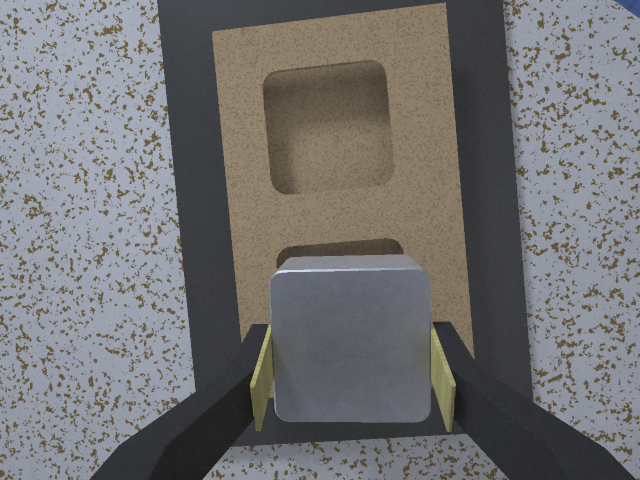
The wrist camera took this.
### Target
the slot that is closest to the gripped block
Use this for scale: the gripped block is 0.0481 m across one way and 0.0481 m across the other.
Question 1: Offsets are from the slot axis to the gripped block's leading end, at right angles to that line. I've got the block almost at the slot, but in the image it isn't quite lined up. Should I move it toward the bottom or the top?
top

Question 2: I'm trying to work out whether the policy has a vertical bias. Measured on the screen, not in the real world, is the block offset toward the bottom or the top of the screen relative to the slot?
Bottom

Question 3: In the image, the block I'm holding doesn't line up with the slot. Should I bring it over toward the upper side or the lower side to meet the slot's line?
upper

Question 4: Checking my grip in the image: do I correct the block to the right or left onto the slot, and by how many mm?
Left, 2 mm

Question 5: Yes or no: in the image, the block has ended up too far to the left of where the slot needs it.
No

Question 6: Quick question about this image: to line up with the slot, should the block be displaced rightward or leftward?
It should be displaced leftward.

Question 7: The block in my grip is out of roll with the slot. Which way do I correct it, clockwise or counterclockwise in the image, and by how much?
Counterclockwise, by 4°.

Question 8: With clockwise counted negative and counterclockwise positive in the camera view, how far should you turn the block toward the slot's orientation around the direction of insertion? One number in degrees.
+4°

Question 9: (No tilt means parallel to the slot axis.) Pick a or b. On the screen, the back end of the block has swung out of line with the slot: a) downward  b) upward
a
